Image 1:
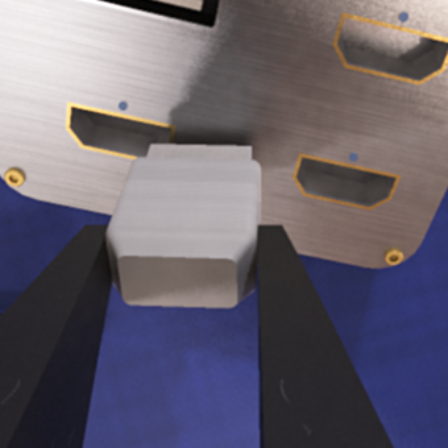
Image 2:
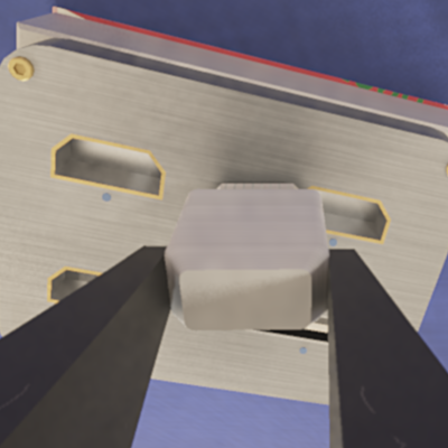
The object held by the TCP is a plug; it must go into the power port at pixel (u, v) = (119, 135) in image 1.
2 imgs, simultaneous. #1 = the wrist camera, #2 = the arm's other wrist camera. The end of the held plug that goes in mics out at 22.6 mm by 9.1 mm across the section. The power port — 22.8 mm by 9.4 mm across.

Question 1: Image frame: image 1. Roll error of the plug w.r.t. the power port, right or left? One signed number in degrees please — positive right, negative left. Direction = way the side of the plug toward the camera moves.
-12.6

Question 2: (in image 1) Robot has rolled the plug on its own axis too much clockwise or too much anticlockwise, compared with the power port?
anticlockwise
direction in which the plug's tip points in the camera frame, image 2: [-0.07, -0.48, 0.87]
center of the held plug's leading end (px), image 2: (258, 202)
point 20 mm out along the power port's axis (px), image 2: (348, 251)
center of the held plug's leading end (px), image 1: (202, 162)
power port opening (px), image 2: (340, 214)
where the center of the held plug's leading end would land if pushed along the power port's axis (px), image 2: (259, 196)
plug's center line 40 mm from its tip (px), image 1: (180, 272)
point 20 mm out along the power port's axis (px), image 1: (100, 180)
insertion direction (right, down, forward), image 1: [0.05, -0.60, 0.80]
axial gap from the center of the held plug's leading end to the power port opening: 3.8 mm

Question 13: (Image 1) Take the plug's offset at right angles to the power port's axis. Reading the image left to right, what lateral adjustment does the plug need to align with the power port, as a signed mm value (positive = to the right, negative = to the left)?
-19.6 mm
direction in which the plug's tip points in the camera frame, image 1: [0.05, -0.60, 0.80]
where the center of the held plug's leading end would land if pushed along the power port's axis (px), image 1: (203, 154)
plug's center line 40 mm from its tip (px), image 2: (248, 292)
